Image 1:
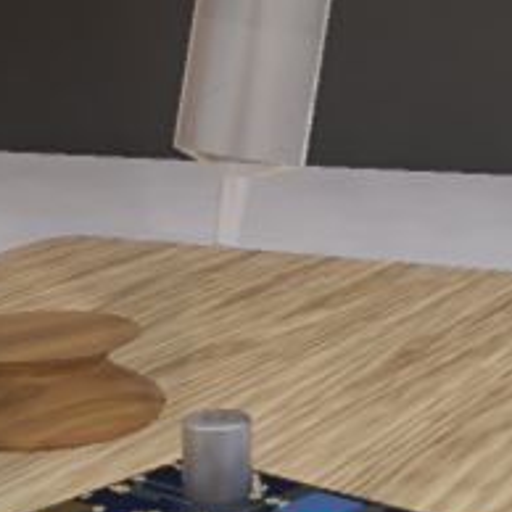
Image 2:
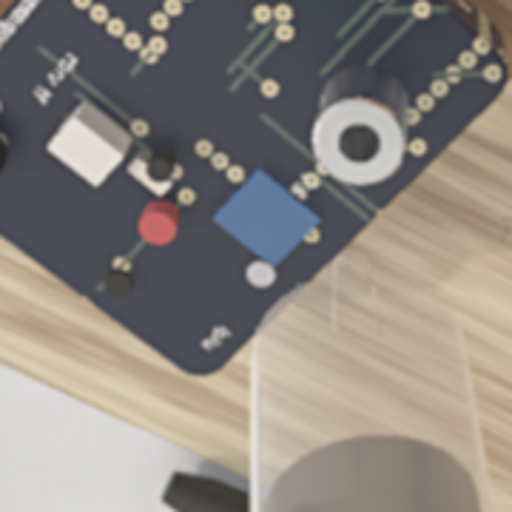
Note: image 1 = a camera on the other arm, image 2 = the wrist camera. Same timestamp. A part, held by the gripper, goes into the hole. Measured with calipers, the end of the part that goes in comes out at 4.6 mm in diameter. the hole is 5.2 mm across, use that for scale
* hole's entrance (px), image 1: (216, 417)
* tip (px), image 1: (224, 246)
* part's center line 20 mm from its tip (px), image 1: (245, 117)
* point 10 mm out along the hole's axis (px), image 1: (214, 355)
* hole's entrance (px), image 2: (359, 143)
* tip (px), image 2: (351, 264)
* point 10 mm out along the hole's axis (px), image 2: (354, 177)
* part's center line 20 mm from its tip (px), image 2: (362, 397)
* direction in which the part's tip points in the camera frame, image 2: [-0.11, -0.61, 0.79]
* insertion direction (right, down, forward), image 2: [-0.01, -0.46, 0.89]
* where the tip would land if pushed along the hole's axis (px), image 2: (365, 159)
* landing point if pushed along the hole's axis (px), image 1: (229, 416)
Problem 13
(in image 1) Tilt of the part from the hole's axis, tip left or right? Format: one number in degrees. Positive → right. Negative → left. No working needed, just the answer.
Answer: -11
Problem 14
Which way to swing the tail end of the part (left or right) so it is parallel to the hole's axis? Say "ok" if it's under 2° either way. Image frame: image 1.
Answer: left
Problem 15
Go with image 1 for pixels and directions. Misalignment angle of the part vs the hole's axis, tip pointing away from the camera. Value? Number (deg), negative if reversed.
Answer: -6
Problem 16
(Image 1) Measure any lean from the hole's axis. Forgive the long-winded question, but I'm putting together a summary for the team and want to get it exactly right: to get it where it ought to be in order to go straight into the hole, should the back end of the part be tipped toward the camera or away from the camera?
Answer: Toward
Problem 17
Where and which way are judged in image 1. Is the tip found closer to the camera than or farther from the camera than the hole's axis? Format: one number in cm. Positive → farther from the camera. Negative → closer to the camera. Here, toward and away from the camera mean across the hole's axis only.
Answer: 0.06
